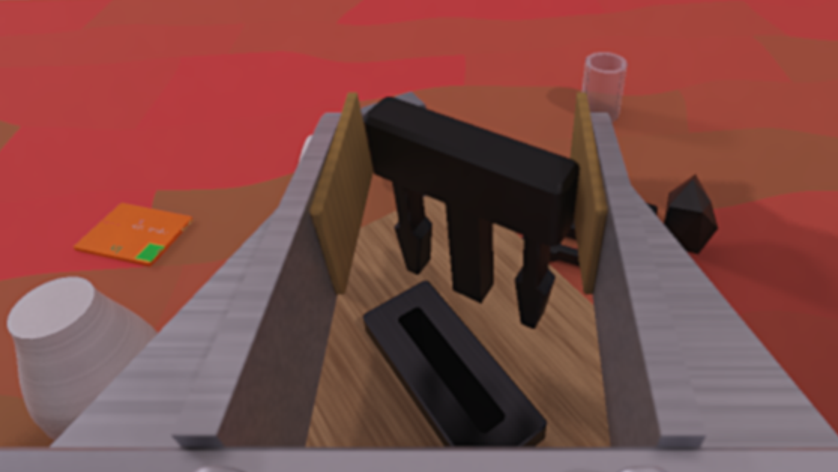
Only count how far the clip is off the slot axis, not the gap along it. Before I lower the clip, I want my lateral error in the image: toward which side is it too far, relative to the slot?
The right.
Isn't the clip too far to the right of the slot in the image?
Yes
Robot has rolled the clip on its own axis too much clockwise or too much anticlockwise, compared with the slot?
anticlockwise
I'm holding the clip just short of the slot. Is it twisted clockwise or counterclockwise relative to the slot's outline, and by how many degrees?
Counterclockwise, 24 degrees.
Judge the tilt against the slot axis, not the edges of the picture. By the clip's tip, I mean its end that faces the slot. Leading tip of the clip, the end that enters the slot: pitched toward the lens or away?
Away
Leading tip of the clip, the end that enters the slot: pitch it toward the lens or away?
Toward the lens
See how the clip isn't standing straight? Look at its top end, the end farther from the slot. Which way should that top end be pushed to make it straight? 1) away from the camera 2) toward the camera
1
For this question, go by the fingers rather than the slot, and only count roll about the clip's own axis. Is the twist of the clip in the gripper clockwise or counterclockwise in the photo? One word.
clockwise
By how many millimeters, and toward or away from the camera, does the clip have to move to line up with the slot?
4 mm toward the camera.
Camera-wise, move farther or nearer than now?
Nearer
